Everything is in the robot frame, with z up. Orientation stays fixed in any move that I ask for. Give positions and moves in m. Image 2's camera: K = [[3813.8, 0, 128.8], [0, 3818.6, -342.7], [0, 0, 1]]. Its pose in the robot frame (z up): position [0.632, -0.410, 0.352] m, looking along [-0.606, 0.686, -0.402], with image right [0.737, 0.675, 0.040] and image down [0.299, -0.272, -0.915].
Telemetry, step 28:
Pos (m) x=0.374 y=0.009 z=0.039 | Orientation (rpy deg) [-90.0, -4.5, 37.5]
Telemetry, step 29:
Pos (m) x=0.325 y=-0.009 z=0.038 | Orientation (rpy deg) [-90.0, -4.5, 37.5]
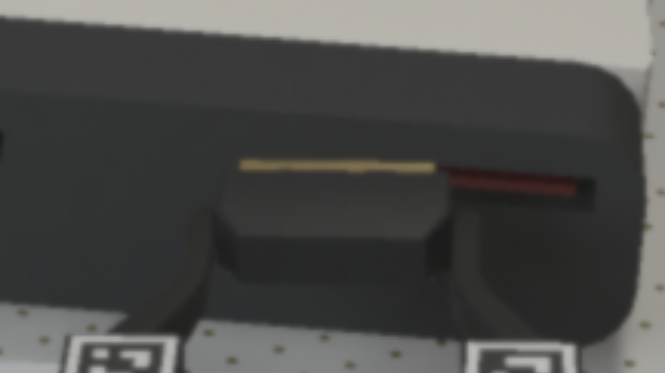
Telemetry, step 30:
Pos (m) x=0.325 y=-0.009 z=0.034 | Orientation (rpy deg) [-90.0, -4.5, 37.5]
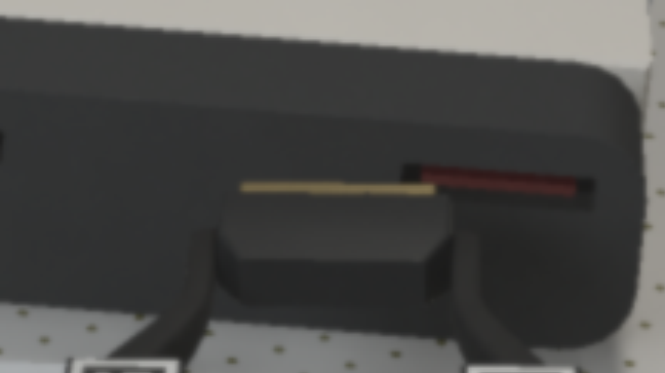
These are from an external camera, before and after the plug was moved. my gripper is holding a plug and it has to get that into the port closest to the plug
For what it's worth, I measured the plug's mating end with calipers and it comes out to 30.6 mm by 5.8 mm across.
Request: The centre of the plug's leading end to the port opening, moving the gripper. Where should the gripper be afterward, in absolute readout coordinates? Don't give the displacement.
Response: x=0.338 y=0.015 z=0.032

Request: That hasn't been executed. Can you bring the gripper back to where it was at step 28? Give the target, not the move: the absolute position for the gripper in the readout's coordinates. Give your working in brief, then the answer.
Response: Now at x=0.325 y=-0.009 z=0.034
Move by x=0.049 y=0.018 z=0.005
x: 0.325 + 0.049 = 0.374
y: -0.009 + 0.018 = 0.009
z: 0.034 + 0.005 = 0.039
=> x=0.374 y=0.009 z=0.039
